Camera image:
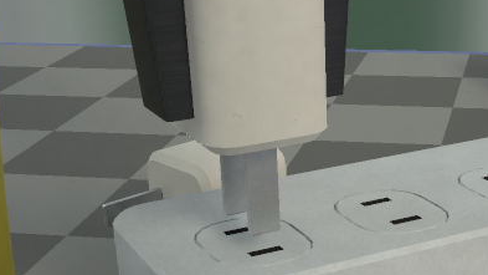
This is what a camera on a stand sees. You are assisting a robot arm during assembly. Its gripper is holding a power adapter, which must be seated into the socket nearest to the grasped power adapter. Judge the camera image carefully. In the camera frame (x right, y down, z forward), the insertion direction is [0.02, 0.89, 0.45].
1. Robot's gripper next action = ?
It's lined up and straight, so slide it straight in.
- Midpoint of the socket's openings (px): [252, 240]
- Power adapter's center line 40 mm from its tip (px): [239, 20]
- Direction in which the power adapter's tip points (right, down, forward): [0.02, 0.89, 0.45]
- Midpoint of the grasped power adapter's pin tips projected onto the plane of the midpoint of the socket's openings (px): [252, 240]
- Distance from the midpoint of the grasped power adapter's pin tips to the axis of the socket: 0 mm
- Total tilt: 0.1 degrees
